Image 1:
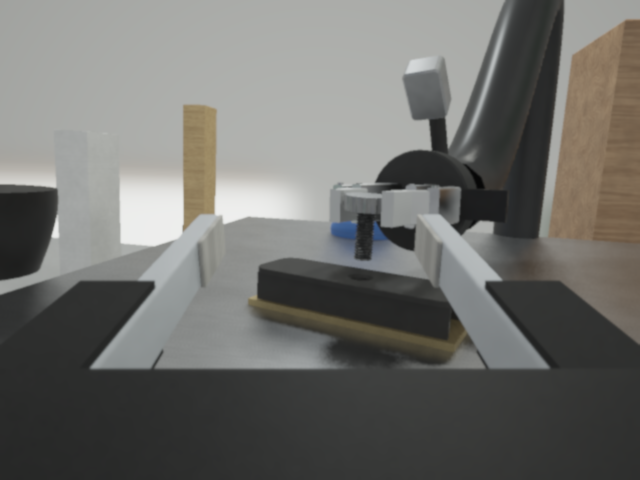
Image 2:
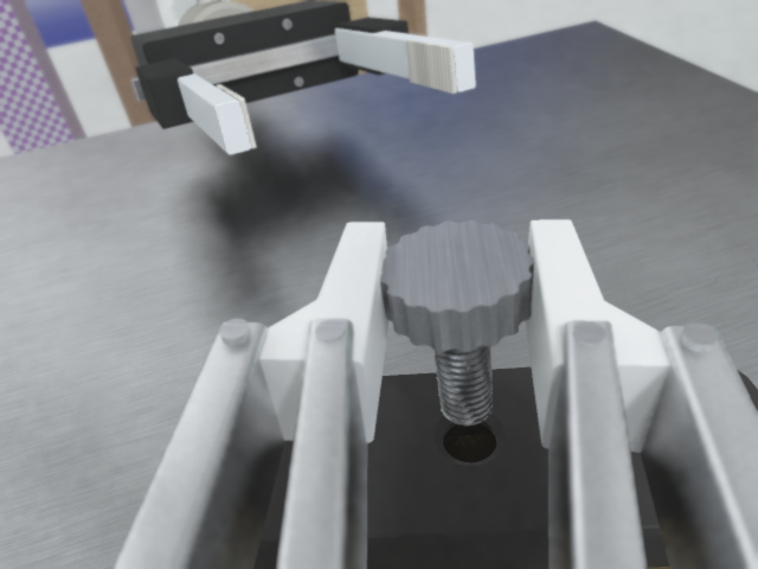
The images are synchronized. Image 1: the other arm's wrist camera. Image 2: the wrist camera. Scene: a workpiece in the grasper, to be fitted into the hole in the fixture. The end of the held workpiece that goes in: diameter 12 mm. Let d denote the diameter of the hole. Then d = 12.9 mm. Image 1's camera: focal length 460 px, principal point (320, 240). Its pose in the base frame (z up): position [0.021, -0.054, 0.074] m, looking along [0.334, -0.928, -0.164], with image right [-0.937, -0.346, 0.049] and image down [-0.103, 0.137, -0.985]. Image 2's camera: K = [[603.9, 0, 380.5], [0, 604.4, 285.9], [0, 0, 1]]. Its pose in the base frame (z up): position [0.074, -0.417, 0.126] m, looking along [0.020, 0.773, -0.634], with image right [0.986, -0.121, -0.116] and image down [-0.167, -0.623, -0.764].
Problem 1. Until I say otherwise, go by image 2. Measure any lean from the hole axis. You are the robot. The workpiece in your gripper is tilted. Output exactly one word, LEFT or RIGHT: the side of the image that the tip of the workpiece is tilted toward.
RIGHT
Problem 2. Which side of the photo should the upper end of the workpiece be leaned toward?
The right.
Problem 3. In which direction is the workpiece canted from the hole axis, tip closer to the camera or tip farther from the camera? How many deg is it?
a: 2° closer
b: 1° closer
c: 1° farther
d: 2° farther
a
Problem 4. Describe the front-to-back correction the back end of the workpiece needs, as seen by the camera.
Leaning toward the camera
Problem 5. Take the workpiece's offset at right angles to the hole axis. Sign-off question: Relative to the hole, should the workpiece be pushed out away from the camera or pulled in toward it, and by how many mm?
Out away from the camera, 0.9 mm
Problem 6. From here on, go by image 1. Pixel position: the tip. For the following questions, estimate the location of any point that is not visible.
(362, 258)
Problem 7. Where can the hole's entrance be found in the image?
(360, 277)
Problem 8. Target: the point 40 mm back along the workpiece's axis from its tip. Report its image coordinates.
(367, 195)
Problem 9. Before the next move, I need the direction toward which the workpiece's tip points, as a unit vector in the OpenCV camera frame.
[-0.06, 0.98, 0.21]
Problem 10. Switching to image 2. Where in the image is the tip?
(466, 406)
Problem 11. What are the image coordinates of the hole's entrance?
(469, 435)
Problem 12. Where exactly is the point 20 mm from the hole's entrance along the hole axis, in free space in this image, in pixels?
(467, 379)
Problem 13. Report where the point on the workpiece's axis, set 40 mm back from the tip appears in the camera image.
(454, 263)
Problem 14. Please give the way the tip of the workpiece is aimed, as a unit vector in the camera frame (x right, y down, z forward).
[0.14, 0.78, 0.60]
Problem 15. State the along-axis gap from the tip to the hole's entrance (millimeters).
11.8 mm
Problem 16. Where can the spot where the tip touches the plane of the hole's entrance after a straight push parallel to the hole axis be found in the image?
(468, 438)
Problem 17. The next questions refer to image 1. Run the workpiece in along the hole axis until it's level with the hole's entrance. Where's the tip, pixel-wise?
(361, 277)
